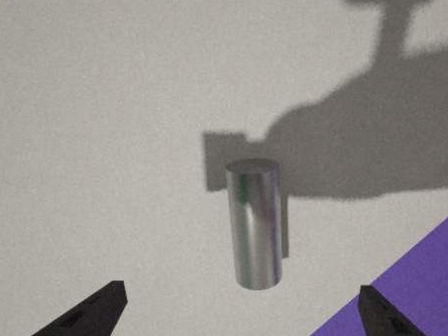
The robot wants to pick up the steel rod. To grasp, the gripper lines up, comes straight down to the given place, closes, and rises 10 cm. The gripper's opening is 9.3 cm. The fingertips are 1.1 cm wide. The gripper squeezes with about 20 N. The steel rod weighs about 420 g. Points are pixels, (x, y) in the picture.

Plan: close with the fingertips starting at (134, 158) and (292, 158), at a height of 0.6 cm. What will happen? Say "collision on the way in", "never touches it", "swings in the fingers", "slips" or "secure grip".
slips
